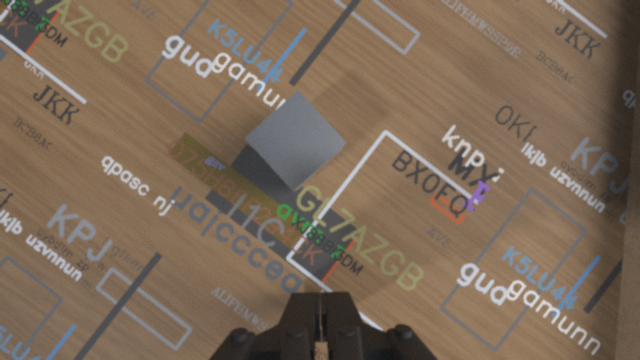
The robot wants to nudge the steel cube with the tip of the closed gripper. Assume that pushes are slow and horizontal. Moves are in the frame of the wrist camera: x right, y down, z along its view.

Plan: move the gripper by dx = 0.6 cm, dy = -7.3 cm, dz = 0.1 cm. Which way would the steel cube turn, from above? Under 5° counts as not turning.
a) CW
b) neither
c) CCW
c
